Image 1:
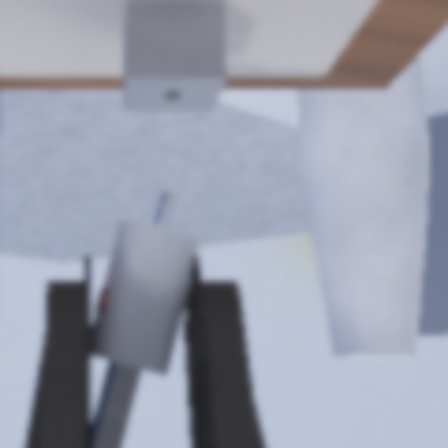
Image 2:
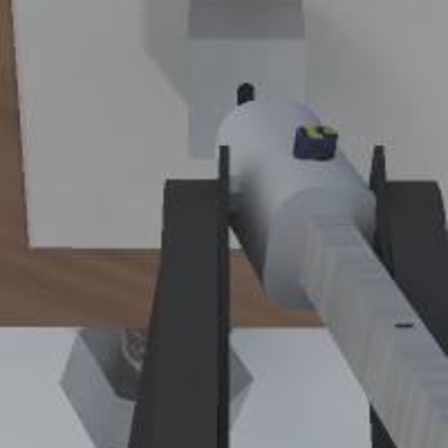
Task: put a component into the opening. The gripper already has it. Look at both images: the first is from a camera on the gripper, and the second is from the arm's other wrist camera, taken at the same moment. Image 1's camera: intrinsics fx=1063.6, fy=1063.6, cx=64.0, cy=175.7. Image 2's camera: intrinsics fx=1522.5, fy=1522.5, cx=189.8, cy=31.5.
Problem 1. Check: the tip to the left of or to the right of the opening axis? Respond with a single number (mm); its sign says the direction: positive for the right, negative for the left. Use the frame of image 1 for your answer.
-0.6

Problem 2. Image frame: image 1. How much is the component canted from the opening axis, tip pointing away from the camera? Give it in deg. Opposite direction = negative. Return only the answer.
-4

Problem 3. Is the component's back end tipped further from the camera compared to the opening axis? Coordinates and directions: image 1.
Yes

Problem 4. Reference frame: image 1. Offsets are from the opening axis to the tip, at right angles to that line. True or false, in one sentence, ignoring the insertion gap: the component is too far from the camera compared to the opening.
True, it is too far from the camera.

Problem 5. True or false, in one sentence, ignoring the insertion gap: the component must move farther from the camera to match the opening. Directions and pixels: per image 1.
False, it must not move farther from the camera.

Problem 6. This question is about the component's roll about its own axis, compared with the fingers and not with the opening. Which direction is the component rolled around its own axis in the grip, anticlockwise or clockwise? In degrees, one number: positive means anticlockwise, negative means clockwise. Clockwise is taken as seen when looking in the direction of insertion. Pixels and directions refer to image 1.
-8

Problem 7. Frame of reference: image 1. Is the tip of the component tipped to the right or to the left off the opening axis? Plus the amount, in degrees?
15° right

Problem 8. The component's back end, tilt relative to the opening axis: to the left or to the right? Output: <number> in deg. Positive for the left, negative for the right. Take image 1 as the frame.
+15
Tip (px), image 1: (169, 193)
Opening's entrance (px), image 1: (172, 96)
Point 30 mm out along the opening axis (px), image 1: (176, 326)
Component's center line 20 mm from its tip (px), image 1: (131, 342)
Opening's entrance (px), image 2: (246, 100)
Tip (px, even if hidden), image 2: (251, 135)
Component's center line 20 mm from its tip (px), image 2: (313, 233)
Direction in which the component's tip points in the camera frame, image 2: [-0.24, -0.36, 0.90]
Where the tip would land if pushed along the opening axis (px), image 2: (249, 74)
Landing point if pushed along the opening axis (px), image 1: (168, 102)

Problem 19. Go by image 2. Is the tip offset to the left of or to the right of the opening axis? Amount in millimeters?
0.4 mm right

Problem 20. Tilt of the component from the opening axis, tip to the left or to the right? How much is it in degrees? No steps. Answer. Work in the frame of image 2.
15° left

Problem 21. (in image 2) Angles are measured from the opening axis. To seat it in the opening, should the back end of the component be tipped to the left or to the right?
left
